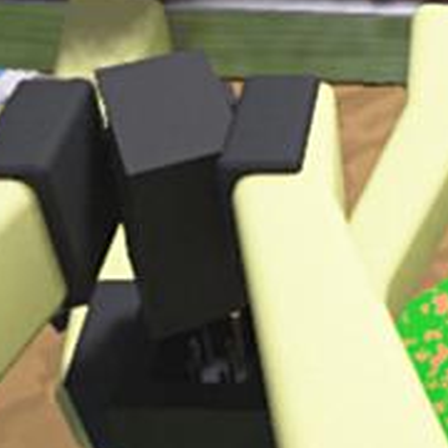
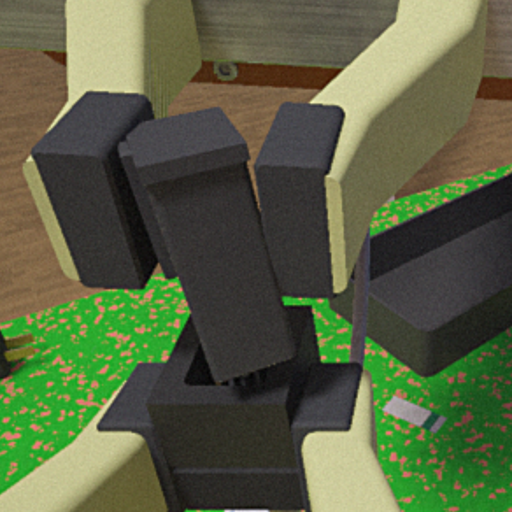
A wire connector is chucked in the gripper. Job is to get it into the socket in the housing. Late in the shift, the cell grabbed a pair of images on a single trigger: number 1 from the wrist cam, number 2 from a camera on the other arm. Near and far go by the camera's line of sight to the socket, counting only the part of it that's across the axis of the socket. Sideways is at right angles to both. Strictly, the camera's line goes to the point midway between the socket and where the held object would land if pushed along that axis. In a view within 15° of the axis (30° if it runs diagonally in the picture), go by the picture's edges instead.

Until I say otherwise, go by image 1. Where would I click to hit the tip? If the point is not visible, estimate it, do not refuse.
[184, 279]

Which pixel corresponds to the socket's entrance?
[210, 329]

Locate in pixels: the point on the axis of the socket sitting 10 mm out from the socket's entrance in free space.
[201, 274]

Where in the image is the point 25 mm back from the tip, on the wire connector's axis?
[171, 136]

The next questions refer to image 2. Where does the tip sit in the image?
[246, 343]

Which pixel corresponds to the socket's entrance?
[235, 350]

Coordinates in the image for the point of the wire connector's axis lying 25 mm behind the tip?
[193, 171]

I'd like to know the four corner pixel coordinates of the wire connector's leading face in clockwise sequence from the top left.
[197, 330], [272, 307], [299, 357], [216, 385]

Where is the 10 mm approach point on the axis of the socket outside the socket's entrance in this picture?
[220, 295]

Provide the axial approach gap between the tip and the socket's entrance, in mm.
4.5 mm

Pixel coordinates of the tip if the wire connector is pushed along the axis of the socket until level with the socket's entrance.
[252, 368]

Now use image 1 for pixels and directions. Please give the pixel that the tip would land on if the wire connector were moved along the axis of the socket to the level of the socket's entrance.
[189, 303]

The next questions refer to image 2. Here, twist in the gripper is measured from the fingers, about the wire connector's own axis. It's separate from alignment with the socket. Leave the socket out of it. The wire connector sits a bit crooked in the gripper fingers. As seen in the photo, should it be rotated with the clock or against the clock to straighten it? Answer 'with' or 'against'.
with

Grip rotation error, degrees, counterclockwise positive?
+26.3°

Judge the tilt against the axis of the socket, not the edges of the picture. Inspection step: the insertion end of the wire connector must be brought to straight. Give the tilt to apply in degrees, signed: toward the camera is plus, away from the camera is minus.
-5.4°

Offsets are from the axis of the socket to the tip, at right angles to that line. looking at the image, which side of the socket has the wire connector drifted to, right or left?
right

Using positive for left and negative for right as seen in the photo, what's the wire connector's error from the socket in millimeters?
-1.7 mm

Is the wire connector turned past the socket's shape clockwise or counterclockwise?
counterclockwise

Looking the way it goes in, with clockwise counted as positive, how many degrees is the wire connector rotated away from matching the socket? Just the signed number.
-26.8

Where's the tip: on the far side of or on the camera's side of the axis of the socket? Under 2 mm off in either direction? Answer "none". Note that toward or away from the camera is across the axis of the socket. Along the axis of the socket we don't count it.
camera's side
